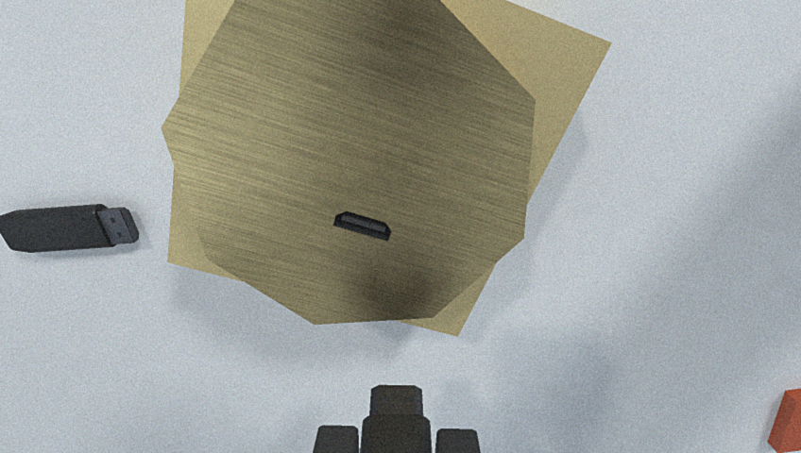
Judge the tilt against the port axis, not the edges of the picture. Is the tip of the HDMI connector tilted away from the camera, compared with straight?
No
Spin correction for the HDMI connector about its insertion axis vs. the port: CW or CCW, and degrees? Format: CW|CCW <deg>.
CW 17
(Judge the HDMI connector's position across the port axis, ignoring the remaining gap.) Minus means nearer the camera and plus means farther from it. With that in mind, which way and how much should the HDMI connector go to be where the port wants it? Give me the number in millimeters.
-44 mm
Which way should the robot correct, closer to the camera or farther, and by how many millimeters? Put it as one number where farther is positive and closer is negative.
-44 mm
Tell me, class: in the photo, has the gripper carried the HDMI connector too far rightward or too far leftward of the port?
It has carried it too far rightward.
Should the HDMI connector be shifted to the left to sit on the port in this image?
Yes
